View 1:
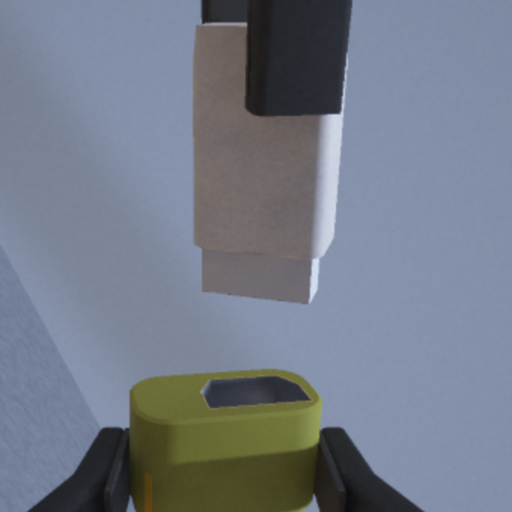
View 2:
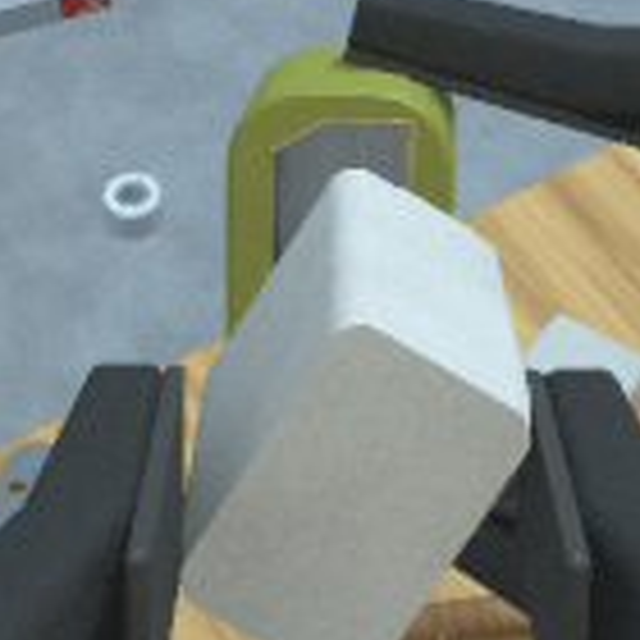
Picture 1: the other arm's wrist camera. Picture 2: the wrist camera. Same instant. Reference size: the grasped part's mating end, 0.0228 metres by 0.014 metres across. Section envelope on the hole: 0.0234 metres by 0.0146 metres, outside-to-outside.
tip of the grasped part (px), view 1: [262, 286]
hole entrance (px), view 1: [252, 390]
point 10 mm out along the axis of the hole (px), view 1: [254, 350]
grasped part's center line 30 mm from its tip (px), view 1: [268, 144]
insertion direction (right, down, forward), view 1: [-0.03, 0.93, 0.36]
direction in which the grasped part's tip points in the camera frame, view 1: [-0.01, 0.91, 0.42]
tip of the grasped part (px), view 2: [349, 290]
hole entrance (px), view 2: [340, 227]
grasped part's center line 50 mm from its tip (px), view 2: [353, 500]
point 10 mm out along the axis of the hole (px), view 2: [334, 251]
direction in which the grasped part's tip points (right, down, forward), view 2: [-0.02, -0.22, 0.98]
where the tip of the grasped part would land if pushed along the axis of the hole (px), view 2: [362, 226]
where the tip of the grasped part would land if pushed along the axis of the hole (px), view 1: [256, 394]
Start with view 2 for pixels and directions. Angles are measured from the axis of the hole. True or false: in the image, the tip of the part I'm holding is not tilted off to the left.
False
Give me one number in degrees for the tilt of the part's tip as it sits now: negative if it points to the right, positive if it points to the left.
+3°
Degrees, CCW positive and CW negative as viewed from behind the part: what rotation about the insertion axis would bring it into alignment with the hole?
31°
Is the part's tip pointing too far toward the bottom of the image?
No
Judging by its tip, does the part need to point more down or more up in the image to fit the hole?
down
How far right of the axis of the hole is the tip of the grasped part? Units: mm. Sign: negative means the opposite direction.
2
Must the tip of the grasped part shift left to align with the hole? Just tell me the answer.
yes
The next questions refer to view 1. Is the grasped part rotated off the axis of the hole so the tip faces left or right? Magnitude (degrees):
right, 1 deg
